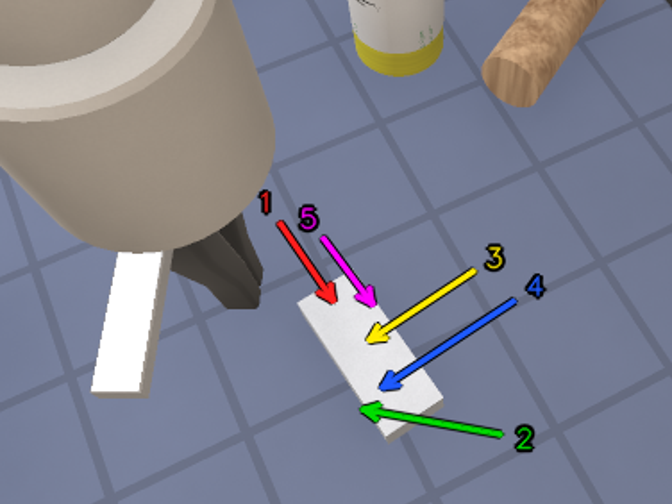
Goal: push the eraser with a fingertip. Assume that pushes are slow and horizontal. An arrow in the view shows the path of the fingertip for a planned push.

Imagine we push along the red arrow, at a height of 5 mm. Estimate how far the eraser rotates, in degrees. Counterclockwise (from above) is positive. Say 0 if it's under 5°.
0

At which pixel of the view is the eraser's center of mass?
(370, 354)

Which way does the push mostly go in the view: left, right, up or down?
down
